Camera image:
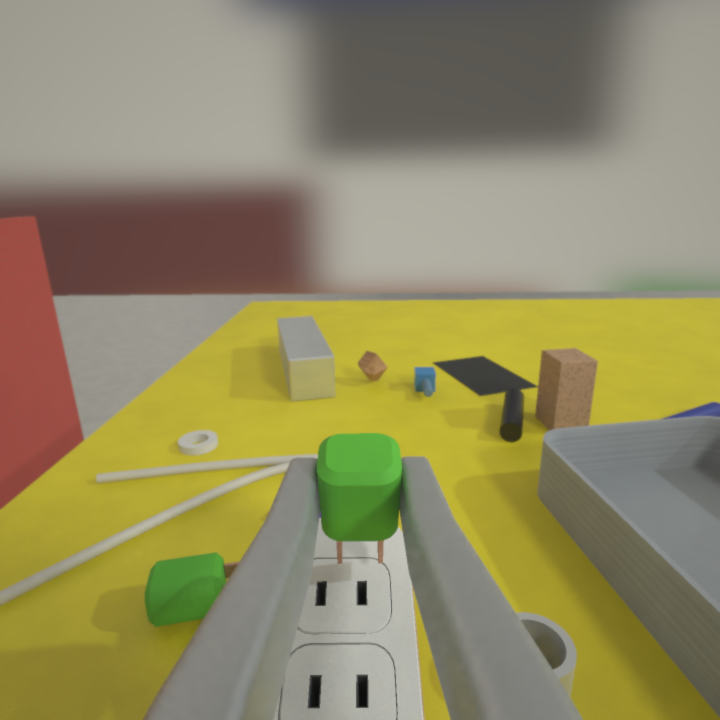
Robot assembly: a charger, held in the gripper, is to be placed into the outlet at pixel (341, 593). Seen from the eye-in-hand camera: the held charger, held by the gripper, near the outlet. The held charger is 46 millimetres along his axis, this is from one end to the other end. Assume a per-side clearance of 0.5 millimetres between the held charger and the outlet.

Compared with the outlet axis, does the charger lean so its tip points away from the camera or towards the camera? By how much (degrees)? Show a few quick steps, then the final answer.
If it were straight, the charger would be seen about 33° from end-on
It's seen about 34° from end-on
Its back end leans 34 - 33 = 1° away from the camera, so its tip points towards the camera
=> 1 degree towards

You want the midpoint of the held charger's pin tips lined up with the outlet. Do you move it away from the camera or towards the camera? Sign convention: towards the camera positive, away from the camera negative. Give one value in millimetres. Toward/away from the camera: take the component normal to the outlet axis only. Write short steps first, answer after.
Tip at (360, 555), outlet at (341, 593)
Gap along the axis ≈ 6.8 mm
Pushed straight in, it lands at (360, 567)
Its miss has a component of 24.1 px away from the camera
Scale that way ≈ 2.93 px/mm
Offset = 24.1 / 2.93 = 8.2 mm
=> 8.2

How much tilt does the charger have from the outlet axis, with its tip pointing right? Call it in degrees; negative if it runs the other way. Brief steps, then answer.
Tip at (360, 555)
30 mm back along its center line: (359, 492)
If it were straight, that would be at (358, 492)
The difference has a component of 1.6 px right
At about 3.53 px/mm, that's 1.6 / 3.53 = 0.5 mm
Its back end leans asin(0.5 / 30) = 1° that way, so its tip points left
=> -1

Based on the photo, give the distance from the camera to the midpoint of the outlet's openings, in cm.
17.3 cm

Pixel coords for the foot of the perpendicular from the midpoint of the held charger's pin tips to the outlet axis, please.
(340, 580)

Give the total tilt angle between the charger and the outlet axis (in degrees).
1
